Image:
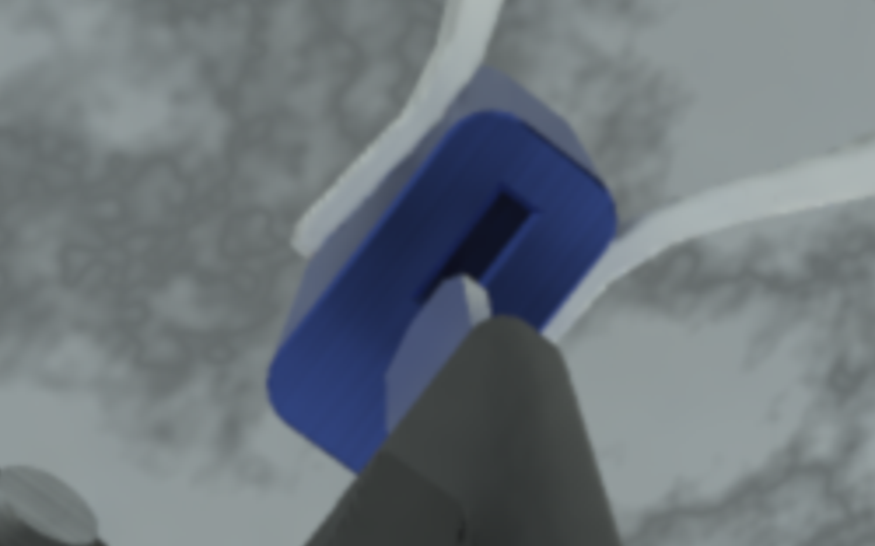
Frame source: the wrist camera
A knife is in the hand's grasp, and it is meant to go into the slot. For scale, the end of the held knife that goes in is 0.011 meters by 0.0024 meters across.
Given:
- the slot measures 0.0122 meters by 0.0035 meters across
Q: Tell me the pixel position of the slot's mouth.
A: (476, 255)
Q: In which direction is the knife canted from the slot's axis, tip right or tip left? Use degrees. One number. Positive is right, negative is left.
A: -2
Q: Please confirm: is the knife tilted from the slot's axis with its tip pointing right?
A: no
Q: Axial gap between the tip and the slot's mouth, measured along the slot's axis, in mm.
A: Unclear from nearly end-on: roughly 0 to 16 mm. A look from the side would help.
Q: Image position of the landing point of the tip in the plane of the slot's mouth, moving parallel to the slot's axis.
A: (432, 302)
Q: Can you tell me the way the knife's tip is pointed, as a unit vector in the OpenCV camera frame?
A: [-0.12, -0.28, 0.95]
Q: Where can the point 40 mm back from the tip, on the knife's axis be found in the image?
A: (450, 461)
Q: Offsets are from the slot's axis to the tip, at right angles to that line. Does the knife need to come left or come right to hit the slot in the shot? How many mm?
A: Right, 4 mm
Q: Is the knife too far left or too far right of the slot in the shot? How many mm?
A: Left, 4 mm
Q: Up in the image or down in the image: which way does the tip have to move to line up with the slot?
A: up
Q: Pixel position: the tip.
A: (432, 307)
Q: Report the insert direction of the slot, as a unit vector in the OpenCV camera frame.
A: [-0.09, -0.19, 0.98]
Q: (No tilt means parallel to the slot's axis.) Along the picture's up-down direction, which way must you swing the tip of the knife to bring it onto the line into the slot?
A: Downward
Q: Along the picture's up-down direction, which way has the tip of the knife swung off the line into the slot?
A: Upward
